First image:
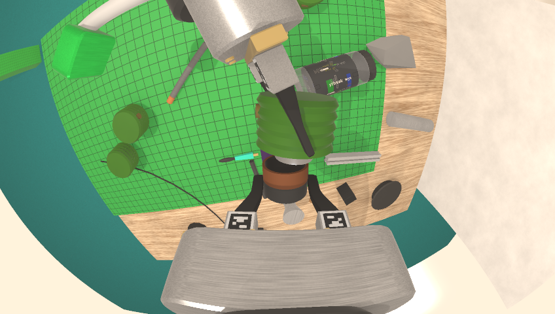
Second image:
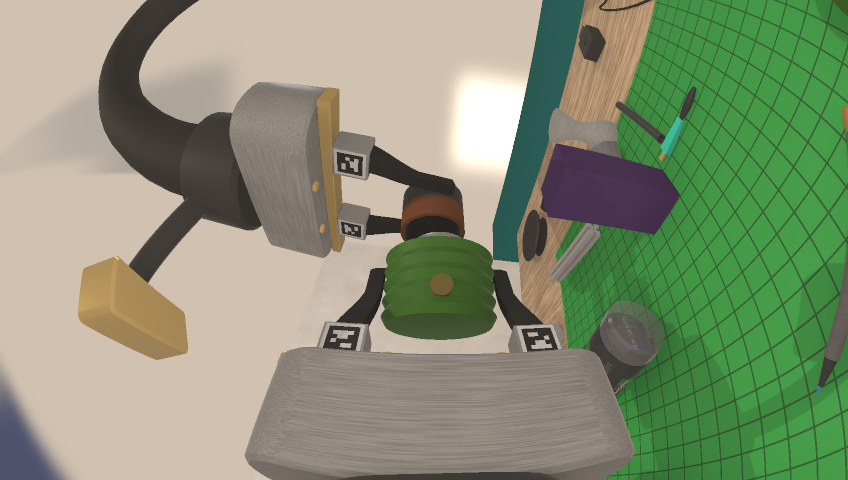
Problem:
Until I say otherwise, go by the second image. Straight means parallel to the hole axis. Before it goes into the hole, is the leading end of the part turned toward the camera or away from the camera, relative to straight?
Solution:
toward

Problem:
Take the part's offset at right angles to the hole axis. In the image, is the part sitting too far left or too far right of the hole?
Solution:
Right

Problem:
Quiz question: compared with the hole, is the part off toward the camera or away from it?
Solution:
Away from it

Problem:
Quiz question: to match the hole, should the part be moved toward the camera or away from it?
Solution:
Toward it

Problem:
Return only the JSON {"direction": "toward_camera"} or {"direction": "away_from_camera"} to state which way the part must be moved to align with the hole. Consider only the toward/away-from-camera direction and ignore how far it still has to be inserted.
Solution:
{"direction": "toward_camera"}
